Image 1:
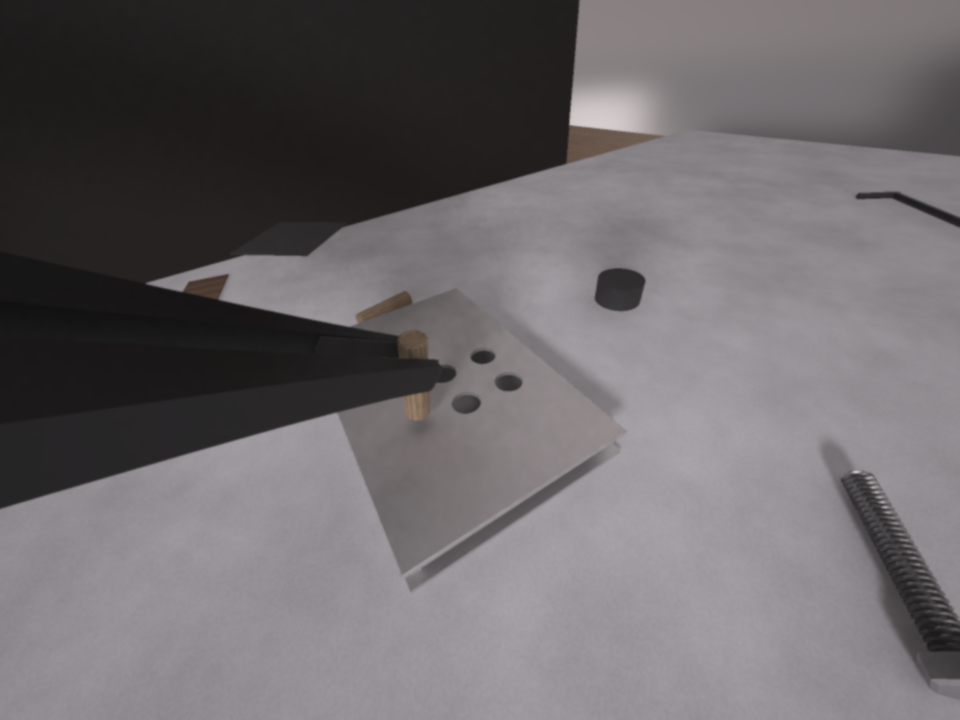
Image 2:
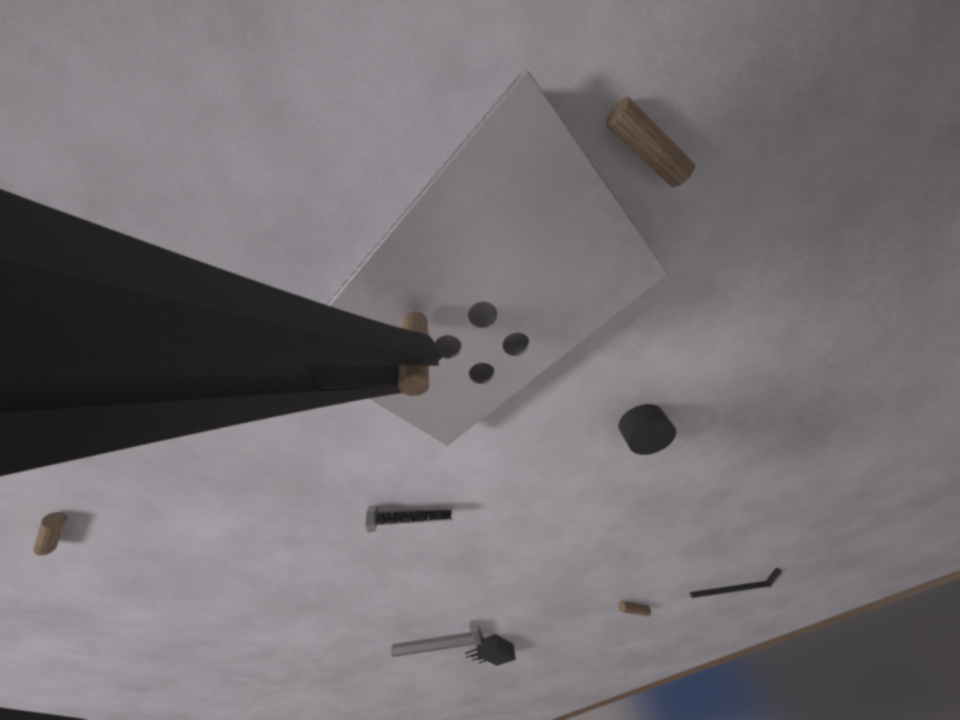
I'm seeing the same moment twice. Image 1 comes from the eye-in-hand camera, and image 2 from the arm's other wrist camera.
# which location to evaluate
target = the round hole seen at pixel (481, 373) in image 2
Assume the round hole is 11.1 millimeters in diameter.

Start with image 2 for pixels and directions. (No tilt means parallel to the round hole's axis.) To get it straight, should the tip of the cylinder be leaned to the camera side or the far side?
Lean it 8° to the far side.
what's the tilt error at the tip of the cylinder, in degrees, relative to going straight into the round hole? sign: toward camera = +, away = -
+8°
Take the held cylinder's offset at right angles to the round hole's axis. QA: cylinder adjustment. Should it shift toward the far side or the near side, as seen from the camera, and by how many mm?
Far side, 27.8 mm
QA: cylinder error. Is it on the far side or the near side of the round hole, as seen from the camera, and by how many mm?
Near side, 27.8 mm
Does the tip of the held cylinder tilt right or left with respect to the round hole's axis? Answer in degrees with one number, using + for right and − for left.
-2
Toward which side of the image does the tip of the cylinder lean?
Left
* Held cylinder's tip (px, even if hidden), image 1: (417, 411)
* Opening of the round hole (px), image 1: (508, 381)
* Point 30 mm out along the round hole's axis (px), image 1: (507, 318)
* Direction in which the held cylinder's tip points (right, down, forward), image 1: [-0.07, 0.75, 0.65]
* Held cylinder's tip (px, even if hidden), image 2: (415, 321)
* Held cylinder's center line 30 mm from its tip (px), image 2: (414, 380)
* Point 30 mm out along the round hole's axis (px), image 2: (489, 424)
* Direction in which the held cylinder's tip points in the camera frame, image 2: [-0.12, -0.66, 0.74]
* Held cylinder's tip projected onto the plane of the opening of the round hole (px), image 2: (416, 315)
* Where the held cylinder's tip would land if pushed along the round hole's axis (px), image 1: (420, 419)
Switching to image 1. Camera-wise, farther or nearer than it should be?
Nearer
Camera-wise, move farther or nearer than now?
Farther
